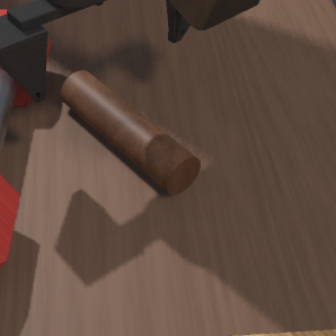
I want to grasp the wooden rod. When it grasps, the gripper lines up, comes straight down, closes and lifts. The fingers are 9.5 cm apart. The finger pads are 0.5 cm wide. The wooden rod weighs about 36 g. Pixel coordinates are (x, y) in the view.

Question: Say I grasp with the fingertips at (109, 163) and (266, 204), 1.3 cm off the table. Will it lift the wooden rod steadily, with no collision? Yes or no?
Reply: No
